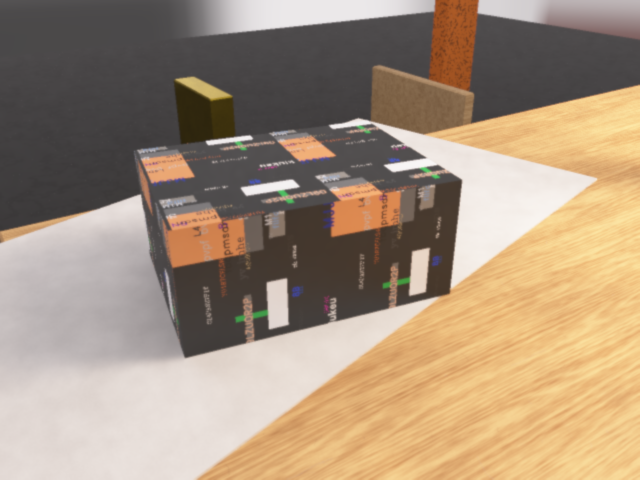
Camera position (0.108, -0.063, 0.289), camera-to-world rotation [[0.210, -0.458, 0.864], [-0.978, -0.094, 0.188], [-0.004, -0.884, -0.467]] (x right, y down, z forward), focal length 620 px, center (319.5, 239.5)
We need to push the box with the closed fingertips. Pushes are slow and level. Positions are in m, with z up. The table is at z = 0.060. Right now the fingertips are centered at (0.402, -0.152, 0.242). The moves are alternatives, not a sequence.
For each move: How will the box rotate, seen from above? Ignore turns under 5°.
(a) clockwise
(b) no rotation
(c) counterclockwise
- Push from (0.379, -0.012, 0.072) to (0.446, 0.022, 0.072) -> b
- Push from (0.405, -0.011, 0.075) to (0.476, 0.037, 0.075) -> b
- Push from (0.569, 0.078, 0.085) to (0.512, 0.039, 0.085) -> a
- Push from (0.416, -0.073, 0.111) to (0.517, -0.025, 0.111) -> c
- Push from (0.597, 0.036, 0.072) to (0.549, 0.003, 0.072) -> a
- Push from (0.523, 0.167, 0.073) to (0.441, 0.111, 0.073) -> c
